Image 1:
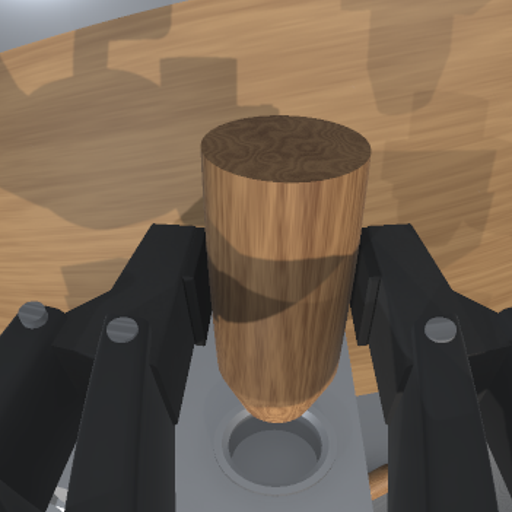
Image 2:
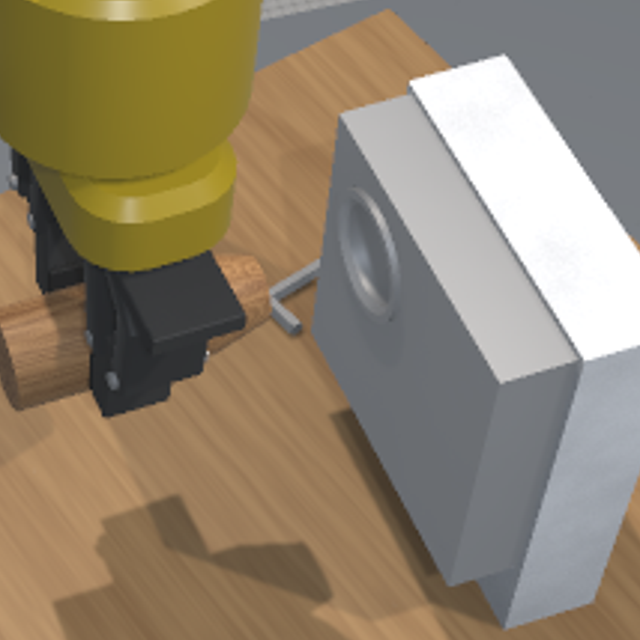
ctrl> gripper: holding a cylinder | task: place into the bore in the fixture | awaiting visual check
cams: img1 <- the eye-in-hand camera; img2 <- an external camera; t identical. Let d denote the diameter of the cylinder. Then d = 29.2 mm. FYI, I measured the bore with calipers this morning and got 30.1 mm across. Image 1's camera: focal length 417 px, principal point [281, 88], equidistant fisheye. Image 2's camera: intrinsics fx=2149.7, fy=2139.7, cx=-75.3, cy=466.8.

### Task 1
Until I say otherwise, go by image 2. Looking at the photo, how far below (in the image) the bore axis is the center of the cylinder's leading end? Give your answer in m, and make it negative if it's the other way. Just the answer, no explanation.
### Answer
0.000
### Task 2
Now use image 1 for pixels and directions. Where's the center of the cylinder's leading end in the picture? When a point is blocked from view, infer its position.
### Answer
[276, 394]
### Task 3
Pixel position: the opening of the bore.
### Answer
[275, 442]
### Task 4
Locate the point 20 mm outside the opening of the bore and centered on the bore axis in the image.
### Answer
[276, 414]
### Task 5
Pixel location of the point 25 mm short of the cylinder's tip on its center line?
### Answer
[278, 338]
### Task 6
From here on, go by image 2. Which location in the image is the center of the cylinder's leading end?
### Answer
[258, 287]
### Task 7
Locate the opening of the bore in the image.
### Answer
[363, 256]
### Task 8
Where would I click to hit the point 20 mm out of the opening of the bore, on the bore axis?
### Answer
[297, 275]
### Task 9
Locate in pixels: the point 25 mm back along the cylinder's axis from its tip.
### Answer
[173, 312]
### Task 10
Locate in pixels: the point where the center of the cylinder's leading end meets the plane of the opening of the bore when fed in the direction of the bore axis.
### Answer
[364, 257]
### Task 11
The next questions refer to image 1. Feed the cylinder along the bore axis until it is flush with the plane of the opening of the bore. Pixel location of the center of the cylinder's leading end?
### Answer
[274, 442]
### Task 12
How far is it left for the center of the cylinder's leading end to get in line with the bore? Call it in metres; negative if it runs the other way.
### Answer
0.000
